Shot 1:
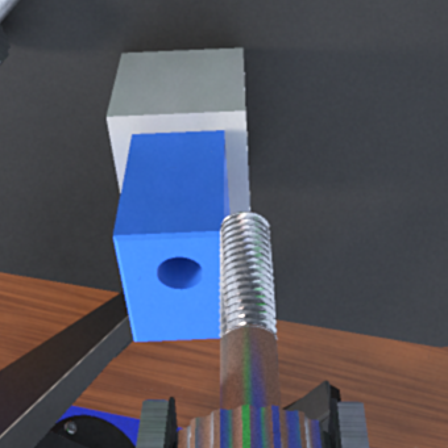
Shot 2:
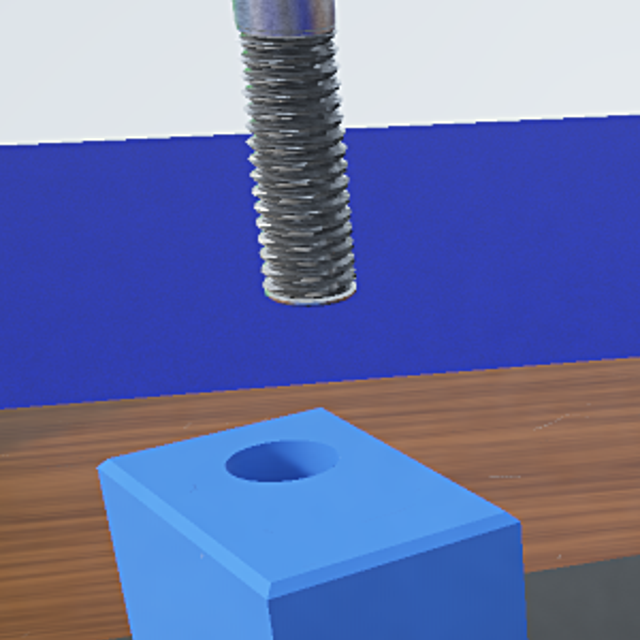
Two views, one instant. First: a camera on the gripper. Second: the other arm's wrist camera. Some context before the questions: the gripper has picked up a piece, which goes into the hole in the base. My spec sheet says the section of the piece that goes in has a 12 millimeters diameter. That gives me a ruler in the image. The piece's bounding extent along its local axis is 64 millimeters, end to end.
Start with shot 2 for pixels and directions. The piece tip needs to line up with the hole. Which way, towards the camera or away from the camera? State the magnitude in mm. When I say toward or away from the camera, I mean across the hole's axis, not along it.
Towards, 31.3 mm
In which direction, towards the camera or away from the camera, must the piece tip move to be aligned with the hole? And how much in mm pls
Towards, 31.3 mm
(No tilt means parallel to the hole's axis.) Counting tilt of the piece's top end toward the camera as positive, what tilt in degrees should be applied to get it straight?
-3°
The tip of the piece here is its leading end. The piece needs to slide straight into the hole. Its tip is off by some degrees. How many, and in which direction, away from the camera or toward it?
3 degrees, away from the camera.
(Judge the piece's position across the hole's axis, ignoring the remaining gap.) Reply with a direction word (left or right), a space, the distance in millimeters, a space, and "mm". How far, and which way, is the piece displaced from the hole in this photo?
right 5.9 mm
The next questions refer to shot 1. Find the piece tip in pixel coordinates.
(244, 227)
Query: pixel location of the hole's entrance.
(180, 273)
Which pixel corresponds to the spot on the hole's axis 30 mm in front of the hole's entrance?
(173, 367)
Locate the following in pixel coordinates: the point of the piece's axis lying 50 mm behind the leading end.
(251, 427)
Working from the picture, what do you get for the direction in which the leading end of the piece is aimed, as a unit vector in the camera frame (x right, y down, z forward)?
[-0.03, -0.63, 0.78]
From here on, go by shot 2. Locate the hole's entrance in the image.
(282, 460)
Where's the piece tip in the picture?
(311, 292)
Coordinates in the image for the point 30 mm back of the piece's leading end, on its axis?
(287, 40)
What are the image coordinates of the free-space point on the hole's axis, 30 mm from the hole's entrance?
(244, 187)
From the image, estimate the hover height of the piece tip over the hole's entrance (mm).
10.3 mm
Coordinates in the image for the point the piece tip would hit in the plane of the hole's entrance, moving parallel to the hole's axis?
(320, 370)
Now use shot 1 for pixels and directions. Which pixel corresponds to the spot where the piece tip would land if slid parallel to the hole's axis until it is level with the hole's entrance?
(243, 198)
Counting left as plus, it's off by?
-16.1 mm
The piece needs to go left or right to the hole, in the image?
Left
